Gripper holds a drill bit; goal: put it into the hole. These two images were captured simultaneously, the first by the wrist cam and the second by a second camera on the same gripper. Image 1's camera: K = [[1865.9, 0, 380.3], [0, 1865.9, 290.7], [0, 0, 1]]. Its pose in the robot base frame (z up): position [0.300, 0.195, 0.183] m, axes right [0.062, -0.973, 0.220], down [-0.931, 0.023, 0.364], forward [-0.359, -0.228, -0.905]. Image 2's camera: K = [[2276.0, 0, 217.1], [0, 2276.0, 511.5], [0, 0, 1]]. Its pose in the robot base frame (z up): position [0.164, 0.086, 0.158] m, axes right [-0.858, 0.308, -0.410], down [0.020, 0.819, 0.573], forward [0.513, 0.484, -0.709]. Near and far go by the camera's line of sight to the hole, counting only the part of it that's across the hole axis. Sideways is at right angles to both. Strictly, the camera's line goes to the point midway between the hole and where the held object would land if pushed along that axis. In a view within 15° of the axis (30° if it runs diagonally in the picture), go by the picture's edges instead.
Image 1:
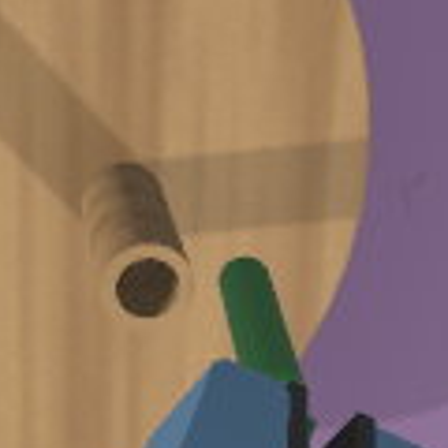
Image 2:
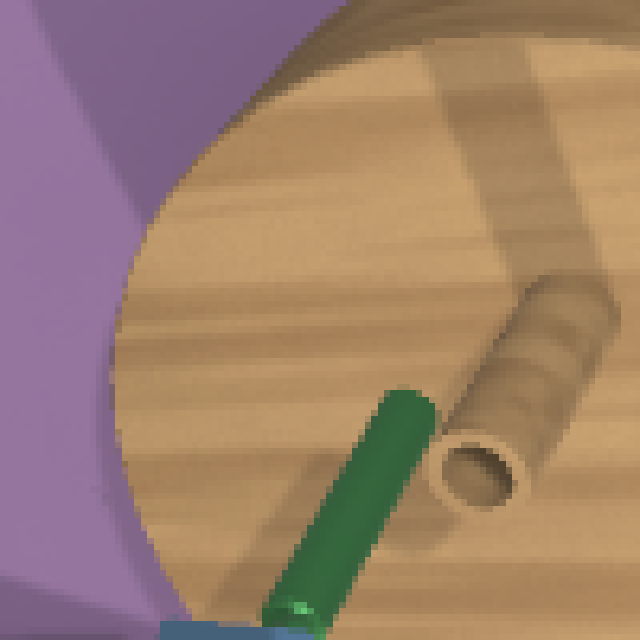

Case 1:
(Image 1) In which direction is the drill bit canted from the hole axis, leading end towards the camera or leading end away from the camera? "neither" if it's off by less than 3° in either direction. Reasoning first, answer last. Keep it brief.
Leading end at (243, 278)
20 mm back along its center line: (269, 370)
If it were straight, that would be at (281, 366)
The difference has a component of 0.1 px away from the camera
At about 11.02 px/mm, that's 0.1 / 11.02 = 0.0 mm
Its rear end leans asin(0.0 / 20) = 0° that way
Final answer: neither
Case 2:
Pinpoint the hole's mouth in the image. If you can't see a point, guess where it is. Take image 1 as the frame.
(148, 288)
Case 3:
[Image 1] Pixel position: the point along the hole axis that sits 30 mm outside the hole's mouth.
(189, 428)
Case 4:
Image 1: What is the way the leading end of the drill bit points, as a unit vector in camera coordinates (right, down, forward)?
[-0.17, -0.38, 0.91]
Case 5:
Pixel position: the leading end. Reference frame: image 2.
(411, 410)
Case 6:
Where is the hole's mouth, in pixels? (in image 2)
(477, 476)
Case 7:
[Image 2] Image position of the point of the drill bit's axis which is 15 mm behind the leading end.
(343, 532)
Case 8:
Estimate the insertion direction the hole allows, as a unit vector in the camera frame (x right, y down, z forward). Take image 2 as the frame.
[0.41, -0.57, 0.71]
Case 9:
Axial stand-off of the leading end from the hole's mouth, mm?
3.3 mm
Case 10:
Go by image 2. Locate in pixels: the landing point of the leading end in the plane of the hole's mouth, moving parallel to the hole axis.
(426, 387)
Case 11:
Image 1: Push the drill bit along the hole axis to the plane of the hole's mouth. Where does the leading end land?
(238, 266)
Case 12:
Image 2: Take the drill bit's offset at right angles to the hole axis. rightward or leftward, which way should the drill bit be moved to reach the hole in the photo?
rightward
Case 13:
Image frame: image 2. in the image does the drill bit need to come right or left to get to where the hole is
right
